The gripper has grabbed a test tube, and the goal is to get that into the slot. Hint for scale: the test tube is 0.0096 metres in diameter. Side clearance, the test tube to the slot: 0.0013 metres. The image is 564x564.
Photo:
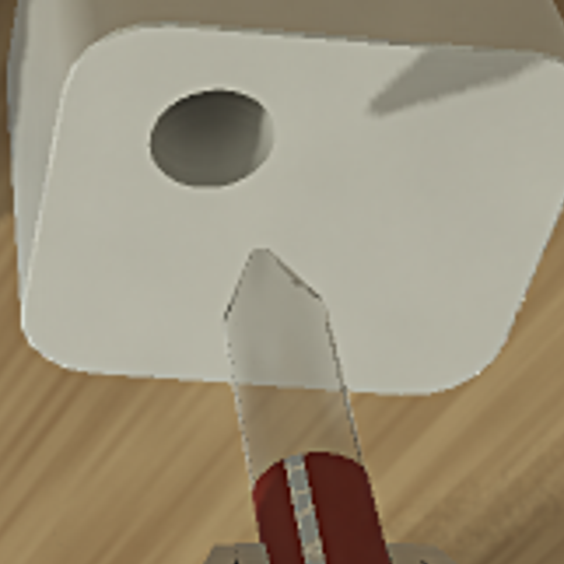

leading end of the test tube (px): (261, 257)
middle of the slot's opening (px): (212, 140)
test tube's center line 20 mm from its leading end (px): (294, 413)
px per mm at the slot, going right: 10.4
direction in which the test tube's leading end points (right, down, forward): [0.00, -0.64, 0.77]
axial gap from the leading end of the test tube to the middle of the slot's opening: 11.0 mm
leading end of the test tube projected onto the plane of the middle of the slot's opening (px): (245, 183)
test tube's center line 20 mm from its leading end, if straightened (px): (295, 411)
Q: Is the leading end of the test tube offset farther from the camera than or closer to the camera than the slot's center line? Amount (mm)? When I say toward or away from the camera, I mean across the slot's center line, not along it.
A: 6.4 mm farther
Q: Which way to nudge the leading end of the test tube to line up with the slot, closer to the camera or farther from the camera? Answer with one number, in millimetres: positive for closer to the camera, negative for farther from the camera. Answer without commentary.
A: 6.4
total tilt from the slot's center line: 1°
